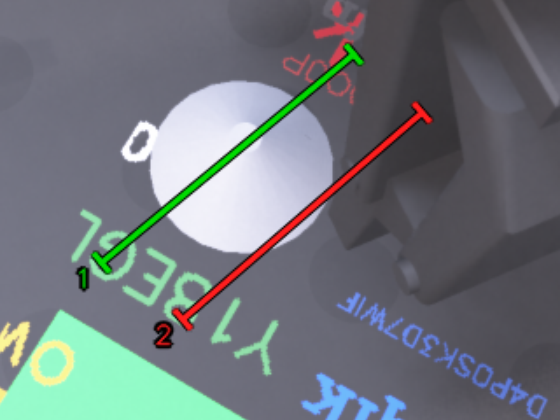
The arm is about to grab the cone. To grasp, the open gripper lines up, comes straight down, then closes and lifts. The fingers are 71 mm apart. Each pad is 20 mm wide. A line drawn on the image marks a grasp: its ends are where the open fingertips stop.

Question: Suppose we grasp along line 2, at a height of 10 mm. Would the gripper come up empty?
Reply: Yes.
